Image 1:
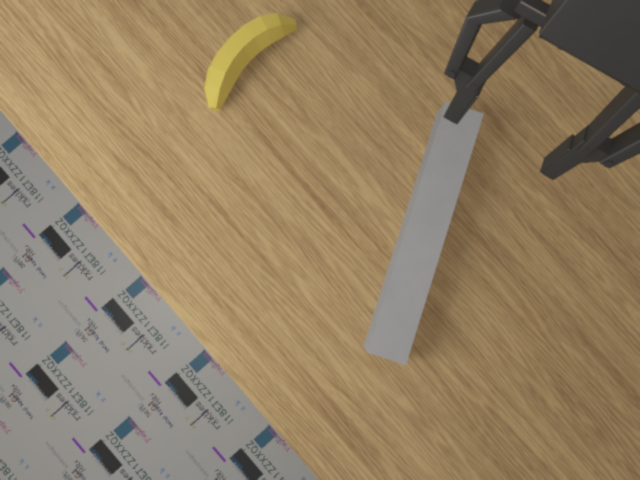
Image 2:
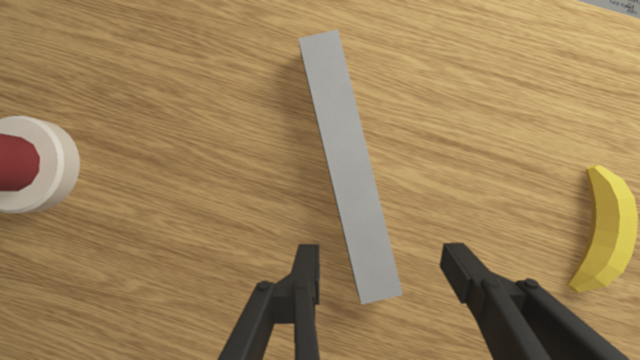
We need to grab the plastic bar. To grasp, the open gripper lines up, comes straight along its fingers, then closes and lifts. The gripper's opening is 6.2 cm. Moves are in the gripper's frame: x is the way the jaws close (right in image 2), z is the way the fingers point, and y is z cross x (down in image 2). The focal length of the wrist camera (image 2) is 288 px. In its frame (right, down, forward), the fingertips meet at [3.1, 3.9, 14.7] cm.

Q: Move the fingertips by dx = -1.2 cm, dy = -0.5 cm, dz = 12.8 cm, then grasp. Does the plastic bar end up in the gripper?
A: Yes.

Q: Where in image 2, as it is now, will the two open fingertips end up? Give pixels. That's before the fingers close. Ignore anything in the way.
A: [307, 164] and [374, 164]
